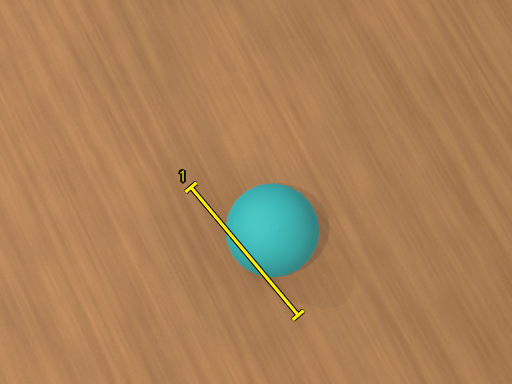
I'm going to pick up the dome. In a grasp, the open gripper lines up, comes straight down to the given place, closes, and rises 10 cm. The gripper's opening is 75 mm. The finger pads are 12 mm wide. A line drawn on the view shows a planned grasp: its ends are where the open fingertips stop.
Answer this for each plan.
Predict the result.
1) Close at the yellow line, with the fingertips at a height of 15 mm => It slips out as the fingers close.
